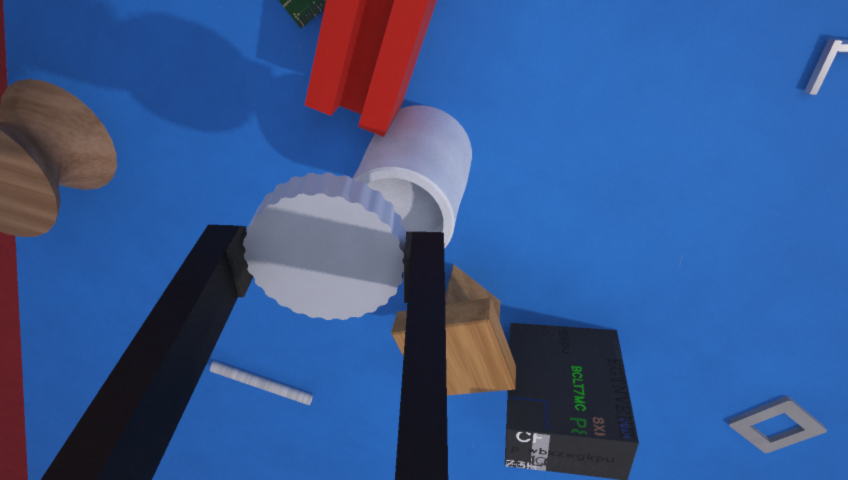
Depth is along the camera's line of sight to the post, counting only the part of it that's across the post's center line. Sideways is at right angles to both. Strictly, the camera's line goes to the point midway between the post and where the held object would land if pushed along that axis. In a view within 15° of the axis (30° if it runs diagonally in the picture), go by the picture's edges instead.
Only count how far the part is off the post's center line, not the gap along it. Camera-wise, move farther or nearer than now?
Farther

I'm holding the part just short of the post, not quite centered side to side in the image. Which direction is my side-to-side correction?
Rightward.

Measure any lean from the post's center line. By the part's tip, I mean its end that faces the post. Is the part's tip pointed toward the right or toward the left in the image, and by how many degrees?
Toward the left, 8°
